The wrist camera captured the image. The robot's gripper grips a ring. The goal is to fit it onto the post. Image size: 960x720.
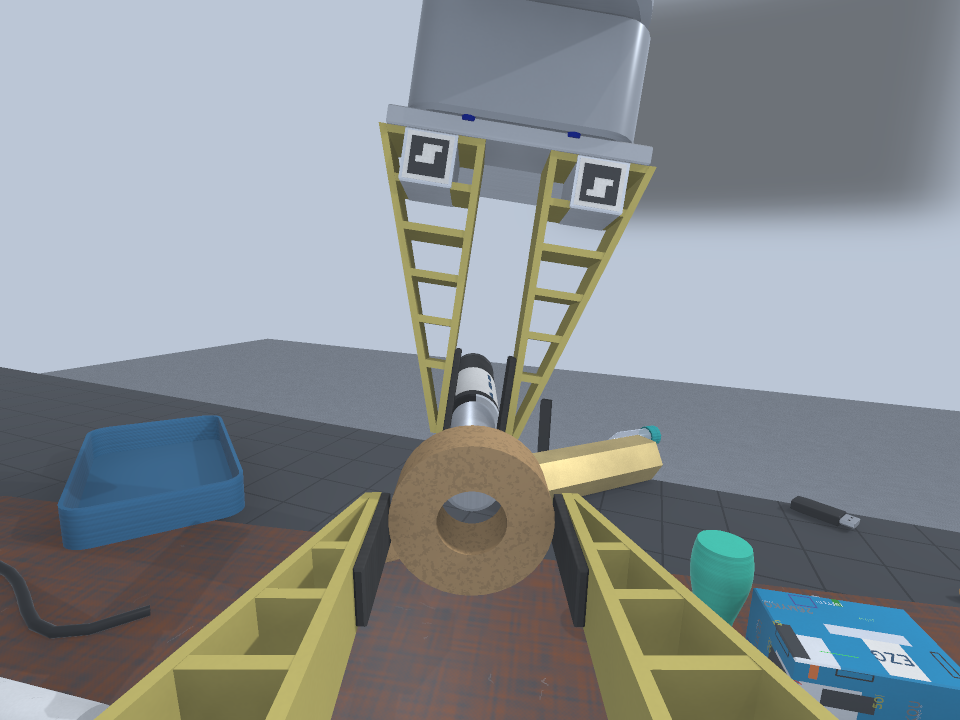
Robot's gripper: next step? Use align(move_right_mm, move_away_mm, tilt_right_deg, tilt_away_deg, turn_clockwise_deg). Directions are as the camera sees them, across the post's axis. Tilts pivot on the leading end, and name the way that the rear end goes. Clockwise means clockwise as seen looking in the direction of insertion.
align(0.0, -0.2, 0, 0, 0)
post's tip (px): [472, 487]
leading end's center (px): [472, 495]
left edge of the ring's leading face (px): [397, 494]
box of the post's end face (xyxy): [448, 466, 495, 508]
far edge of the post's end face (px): [471, 508]
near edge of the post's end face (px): [472, 466]
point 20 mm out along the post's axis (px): [471, 528]
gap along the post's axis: 4 mm
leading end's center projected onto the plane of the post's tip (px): [472, 488]
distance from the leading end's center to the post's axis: 0 mm
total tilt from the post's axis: 0°
